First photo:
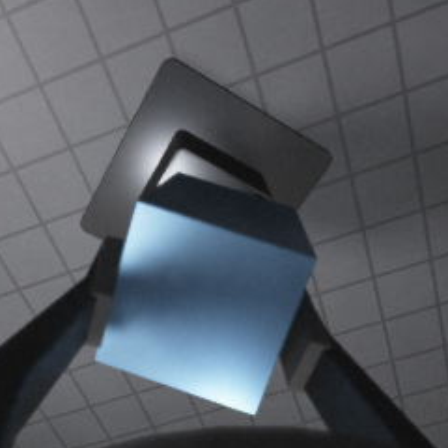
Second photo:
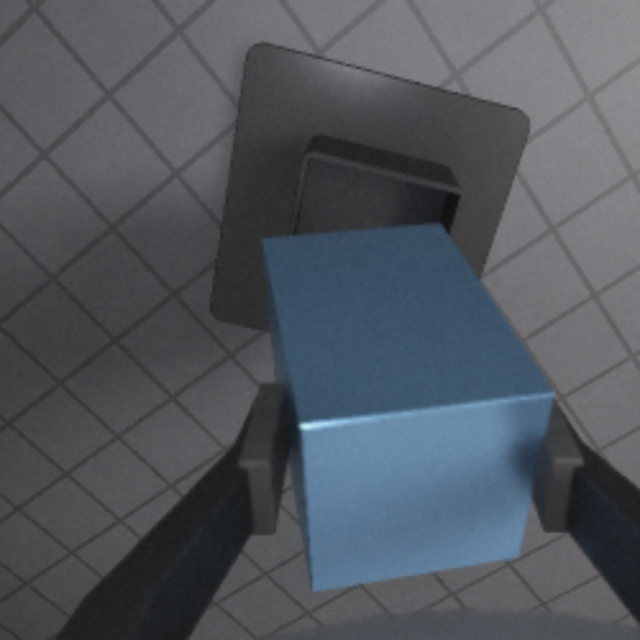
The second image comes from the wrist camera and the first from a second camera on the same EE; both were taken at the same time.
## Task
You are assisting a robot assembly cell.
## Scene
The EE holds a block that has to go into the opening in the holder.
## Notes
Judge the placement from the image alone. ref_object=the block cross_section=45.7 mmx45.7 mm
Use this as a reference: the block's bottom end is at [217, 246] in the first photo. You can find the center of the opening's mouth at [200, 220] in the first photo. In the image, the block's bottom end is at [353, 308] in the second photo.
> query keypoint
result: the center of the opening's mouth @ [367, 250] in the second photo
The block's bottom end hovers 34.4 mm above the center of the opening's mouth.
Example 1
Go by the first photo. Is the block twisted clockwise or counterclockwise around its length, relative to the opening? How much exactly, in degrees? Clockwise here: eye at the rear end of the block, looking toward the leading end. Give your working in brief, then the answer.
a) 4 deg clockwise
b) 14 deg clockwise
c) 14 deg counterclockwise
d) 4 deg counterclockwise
Across its leading end, its midline runs from [161, 228] to [274, 264]
Matched to the opening, that would run from [167, 215] to [267, 276]
So it's rolled about 14° counterclockwise
So: c
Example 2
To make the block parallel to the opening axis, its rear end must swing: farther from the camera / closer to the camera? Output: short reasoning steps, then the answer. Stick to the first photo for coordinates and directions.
If it were straight, the block would be seen about 27° from end-on
It's seen about 14° from end-on
Its rear end leans 27 - 14 = 13° closer to the camera, so its leading end points farther from the camera
So: Farther
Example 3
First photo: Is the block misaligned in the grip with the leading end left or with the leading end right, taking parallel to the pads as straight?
Right
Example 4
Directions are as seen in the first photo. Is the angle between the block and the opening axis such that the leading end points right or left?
Right
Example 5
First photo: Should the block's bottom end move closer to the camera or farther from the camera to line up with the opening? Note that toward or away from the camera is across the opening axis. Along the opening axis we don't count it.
Farther
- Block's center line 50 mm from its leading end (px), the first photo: [206, 285]
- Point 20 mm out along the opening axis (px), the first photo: [202, 239]
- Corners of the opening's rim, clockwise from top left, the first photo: [181, 150], [272, 201], [217, 281], [130, 238]
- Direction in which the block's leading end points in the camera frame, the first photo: [0.15, -0.27, 0.95]
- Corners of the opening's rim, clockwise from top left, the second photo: [308, 156], [461, 194], [419, 333], [280, 302]
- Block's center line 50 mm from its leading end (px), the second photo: [396, 426]
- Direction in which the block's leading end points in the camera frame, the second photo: [-0.20, -0.61, 0.77]
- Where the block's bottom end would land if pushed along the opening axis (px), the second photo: [355, 267]
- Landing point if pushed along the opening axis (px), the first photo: [212, 211]
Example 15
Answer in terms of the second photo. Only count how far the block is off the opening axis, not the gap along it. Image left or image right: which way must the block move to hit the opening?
Image right
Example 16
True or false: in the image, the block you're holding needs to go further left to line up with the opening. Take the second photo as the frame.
False
